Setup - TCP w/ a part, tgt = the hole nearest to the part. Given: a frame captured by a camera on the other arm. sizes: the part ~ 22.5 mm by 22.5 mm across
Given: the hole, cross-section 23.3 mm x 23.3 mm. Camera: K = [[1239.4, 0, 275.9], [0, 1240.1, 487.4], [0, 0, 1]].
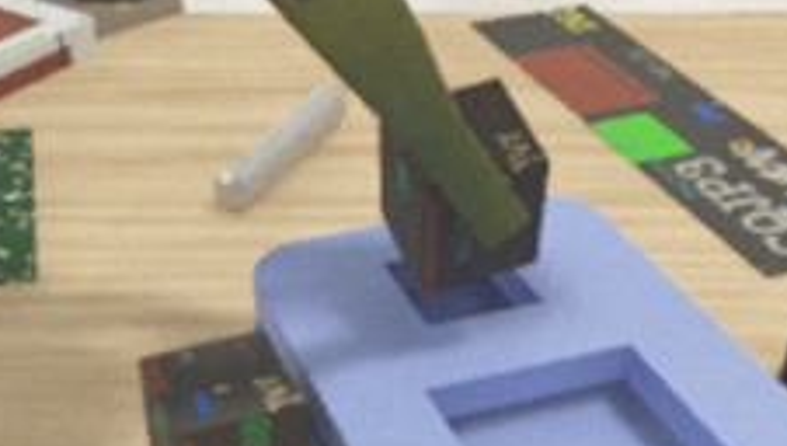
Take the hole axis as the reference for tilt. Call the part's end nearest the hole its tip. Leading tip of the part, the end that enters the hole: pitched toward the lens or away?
Away
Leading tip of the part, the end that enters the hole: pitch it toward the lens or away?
Toward the lens
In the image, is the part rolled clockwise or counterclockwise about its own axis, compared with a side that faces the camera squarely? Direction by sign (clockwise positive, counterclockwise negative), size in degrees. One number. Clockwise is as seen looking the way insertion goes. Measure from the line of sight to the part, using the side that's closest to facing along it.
-23
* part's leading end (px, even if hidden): [456, 238]
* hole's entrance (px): [460, 282]
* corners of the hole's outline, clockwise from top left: [381, 263], [490, 241], [544, 302], [428, 326]
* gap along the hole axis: 9.4 mm
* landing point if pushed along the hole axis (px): [453, 282]
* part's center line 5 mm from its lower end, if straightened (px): [458, 214]
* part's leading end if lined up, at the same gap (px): [464, 238]
